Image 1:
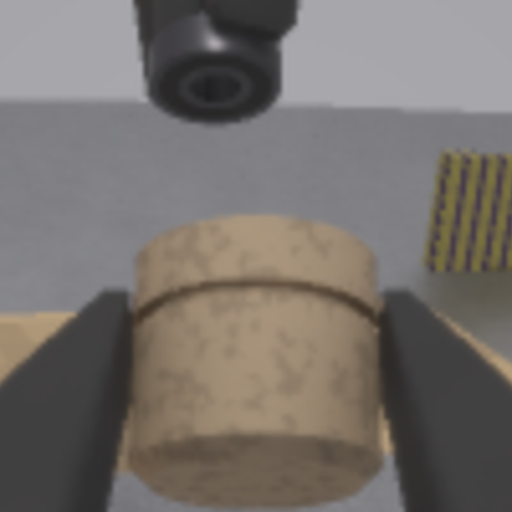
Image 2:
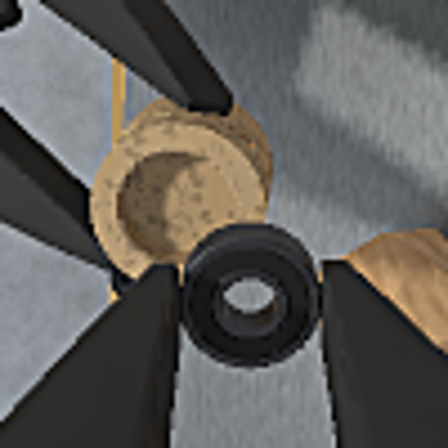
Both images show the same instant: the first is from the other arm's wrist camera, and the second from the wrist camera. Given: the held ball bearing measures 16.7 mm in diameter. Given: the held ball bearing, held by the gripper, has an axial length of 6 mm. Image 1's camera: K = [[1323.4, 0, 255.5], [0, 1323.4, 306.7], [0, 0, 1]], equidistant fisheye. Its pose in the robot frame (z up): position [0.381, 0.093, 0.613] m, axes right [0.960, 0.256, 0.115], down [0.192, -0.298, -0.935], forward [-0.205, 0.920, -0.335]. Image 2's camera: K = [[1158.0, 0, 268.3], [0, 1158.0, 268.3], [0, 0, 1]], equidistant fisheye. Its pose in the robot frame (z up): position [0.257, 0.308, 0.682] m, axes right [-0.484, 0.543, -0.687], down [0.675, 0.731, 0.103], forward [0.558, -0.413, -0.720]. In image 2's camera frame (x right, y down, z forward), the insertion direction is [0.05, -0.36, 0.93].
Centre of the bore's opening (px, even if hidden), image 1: (256, 267)
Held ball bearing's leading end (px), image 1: (215, 88)
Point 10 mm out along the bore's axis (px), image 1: (256, 184)
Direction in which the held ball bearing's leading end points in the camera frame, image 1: [0.03, 0.90, -0.43]
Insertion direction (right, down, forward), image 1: [0.00, 0.93, -0.37]
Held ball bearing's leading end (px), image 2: (249, 286)
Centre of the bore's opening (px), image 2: (177, 209)
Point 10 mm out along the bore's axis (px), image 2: (168, 232)
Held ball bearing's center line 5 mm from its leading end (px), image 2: (249, 302)
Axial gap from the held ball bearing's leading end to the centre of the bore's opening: 29.5 mm
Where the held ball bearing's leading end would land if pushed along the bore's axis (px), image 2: (263, 211)
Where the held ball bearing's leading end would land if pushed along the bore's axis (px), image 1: (212, 307)
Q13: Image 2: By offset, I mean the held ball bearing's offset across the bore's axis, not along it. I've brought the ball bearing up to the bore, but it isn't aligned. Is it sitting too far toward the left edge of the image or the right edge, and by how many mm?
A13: The right edge, 12.0 mm
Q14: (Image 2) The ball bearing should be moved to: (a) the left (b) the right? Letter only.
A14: a
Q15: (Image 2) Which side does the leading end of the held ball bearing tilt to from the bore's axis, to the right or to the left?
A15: Left
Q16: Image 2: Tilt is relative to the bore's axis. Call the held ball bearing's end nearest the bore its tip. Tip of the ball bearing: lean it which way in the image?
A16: Right
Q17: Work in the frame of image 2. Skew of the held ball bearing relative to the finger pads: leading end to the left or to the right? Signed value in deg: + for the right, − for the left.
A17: 0
